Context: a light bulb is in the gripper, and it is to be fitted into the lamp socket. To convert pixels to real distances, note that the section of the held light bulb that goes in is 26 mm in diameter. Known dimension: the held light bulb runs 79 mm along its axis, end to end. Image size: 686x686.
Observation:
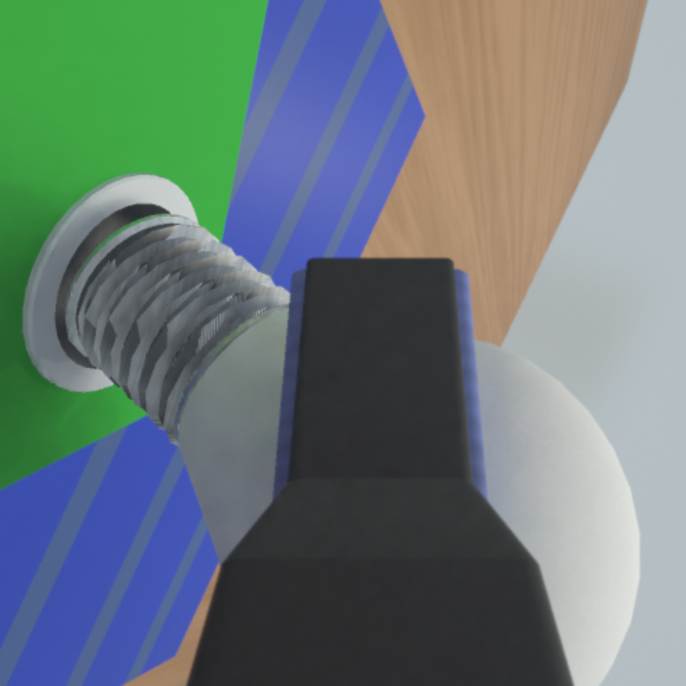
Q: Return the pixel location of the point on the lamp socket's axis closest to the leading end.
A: (147, 297)
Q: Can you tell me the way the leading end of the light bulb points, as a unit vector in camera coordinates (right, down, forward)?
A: [-0.74, -0.57, 0.37]
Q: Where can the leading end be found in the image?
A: (141, 286)
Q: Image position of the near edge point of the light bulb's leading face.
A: (87, 257)
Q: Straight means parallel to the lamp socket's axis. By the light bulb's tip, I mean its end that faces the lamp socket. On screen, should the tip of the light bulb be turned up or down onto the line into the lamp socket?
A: down
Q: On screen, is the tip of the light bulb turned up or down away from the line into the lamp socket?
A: up
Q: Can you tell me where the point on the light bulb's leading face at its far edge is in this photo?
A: (184, 309)
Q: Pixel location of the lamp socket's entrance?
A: (127, 288)
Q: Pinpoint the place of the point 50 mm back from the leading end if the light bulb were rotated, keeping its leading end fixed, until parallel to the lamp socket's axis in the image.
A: (443, 430)
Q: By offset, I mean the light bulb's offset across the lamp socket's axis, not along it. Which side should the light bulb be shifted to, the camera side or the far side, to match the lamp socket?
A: The far side, 2.6 mm.
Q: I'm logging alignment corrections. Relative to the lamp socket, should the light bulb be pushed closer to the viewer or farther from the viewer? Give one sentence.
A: It should be pushed farther from the viewer.
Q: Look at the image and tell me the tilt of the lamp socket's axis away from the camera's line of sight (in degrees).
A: 54°
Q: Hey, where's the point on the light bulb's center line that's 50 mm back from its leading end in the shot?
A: (389, 503)
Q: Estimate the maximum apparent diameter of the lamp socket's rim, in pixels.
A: 179 px
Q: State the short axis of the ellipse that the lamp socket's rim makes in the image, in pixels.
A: 112 px
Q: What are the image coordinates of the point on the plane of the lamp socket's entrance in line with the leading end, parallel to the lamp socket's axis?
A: (120, 276)
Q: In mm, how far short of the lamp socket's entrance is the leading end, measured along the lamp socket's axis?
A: 3.9 mm
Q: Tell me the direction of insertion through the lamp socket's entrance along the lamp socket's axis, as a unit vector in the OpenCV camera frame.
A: [-0.87, -0.40, 0.27]
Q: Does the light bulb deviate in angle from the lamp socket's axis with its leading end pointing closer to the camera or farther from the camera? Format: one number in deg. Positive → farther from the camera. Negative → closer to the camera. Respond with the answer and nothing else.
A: 5
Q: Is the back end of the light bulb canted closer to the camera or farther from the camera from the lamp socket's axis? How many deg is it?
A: Closer, 5°
